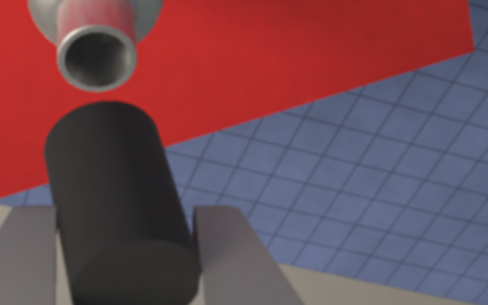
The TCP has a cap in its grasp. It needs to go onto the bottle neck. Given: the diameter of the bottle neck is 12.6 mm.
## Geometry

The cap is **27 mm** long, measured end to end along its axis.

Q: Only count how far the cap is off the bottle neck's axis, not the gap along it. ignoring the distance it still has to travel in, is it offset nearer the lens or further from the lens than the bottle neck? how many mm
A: further from the lens, 1 mm
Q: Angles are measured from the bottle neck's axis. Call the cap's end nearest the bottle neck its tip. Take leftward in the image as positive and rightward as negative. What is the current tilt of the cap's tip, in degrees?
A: 9°
